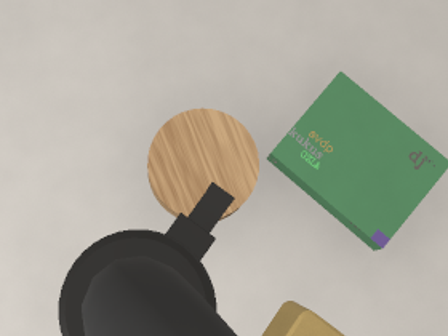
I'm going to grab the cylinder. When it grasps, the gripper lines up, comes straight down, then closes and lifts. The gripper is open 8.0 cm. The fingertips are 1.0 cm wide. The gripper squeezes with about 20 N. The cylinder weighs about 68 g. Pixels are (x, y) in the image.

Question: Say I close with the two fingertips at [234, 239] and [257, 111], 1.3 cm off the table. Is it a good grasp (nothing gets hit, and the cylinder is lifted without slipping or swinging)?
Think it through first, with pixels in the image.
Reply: Way in: clear.
The fingers overlap it by 1.9 cm from their tips.
They meet a corner or a slope.
That's too steep for friction to hold.
Answer: No
